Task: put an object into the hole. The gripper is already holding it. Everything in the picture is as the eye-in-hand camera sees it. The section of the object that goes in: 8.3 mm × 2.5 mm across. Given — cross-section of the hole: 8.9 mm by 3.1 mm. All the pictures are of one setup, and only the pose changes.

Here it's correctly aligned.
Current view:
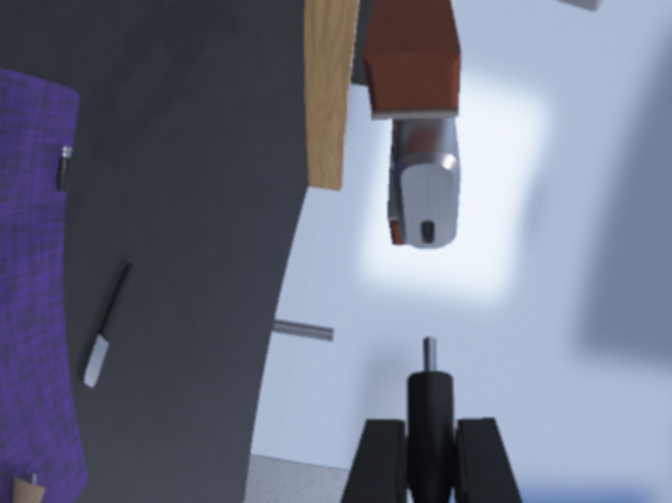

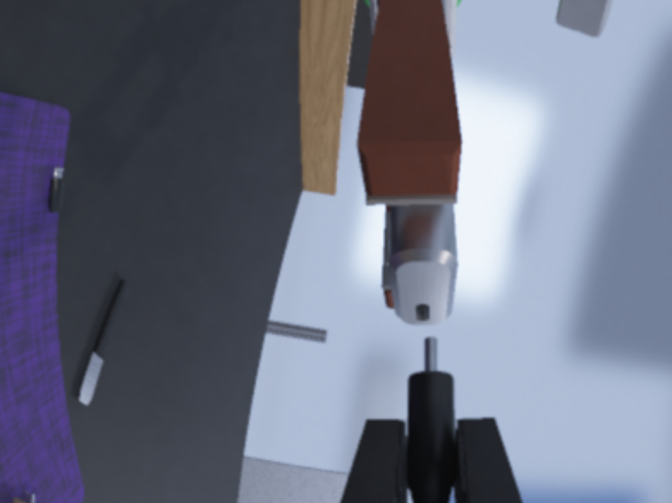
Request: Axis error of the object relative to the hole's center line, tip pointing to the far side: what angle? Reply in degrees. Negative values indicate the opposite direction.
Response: 0
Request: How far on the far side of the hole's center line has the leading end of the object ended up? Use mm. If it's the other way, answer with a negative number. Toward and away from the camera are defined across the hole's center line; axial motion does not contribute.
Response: -8.3
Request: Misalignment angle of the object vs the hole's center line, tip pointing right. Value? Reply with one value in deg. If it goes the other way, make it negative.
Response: 0

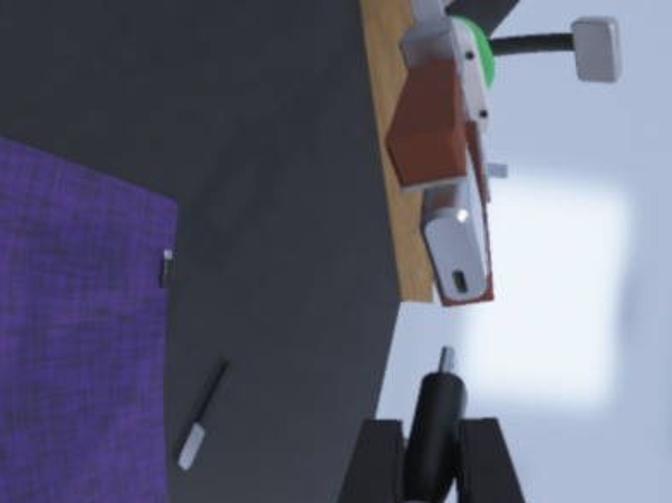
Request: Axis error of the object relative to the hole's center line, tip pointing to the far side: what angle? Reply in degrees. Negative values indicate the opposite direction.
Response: 0
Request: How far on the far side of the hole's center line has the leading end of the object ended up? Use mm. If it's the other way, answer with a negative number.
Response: -7.3
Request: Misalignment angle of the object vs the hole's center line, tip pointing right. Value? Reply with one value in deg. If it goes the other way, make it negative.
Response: 7

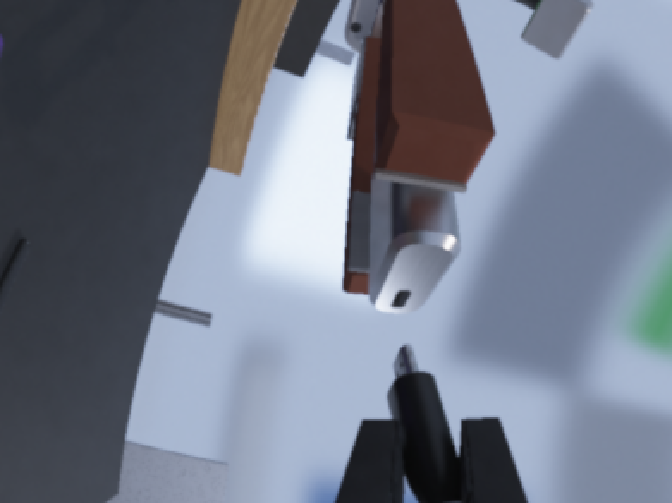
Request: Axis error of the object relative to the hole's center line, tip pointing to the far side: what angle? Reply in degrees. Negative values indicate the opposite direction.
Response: 13
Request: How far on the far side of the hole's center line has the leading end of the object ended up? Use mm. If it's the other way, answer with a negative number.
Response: 0.0
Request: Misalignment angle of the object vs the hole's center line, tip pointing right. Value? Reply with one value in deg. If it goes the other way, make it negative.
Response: -11

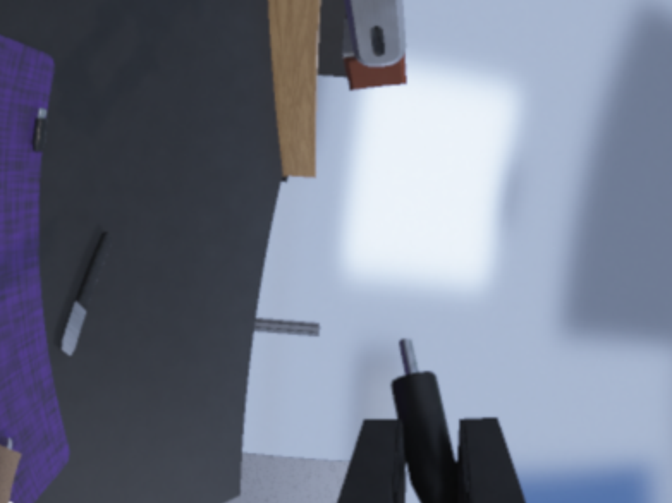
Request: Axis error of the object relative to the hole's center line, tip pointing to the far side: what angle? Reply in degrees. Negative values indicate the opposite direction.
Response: -1
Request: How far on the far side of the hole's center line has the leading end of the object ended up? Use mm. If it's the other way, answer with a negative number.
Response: 24.3
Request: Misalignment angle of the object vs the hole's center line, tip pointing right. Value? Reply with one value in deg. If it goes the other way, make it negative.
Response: -7

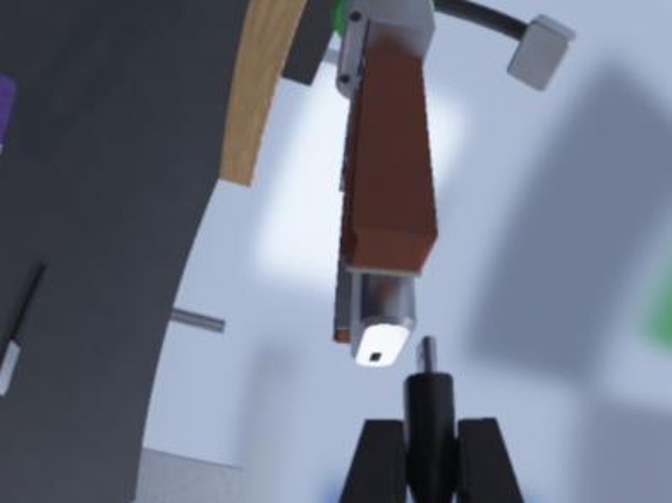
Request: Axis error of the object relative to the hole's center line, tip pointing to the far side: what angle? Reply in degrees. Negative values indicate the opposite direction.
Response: -4
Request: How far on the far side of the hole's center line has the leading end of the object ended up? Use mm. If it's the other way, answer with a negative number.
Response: -29.8
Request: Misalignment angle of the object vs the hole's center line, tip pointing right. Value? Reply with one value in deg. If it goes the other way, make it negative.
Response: 0

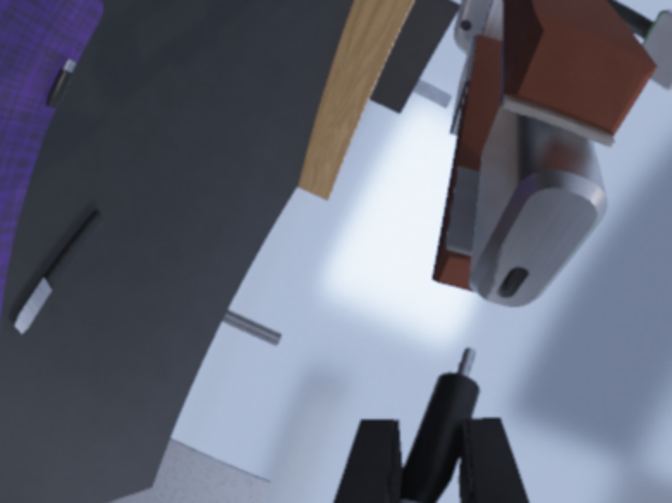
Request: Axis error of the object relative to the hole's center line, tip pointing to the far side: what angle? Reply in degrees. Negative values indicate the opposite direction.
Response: 7
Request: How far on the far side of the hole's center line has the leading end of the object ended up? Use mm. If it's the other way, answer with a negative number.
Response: 20.8
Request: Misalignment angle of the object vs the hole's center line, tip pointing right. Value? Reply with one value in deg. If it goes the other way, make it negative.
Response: 9
